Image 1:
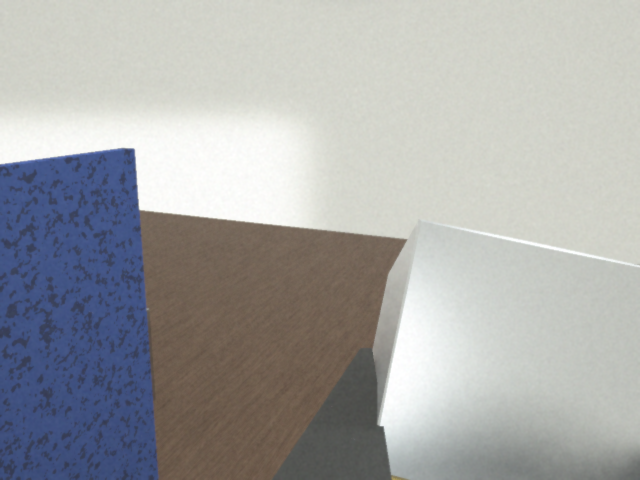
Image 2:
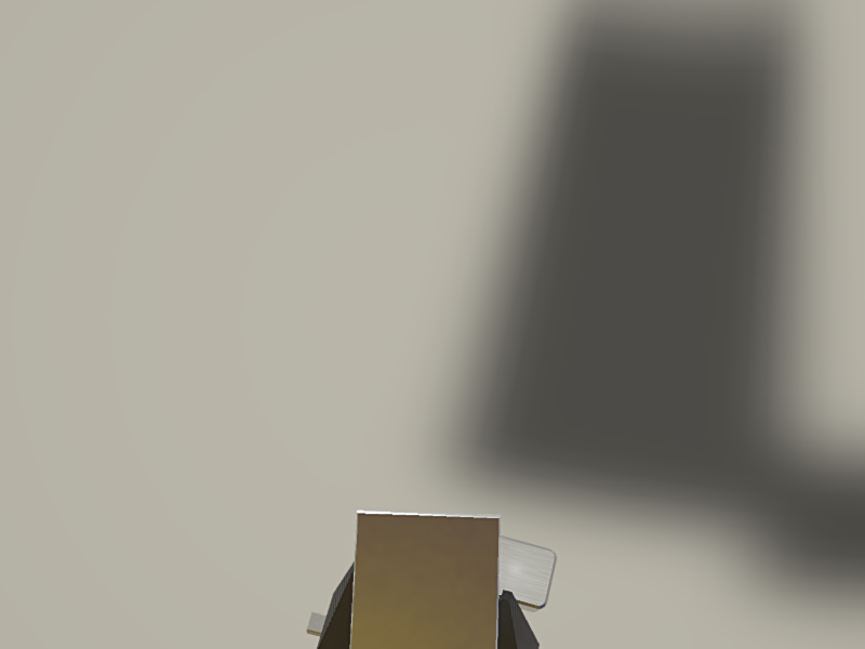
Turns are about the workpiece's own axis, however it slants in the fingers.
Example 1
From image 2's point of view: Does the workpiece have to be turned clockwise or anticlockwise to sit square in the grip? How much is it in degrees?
clockwise, 11°
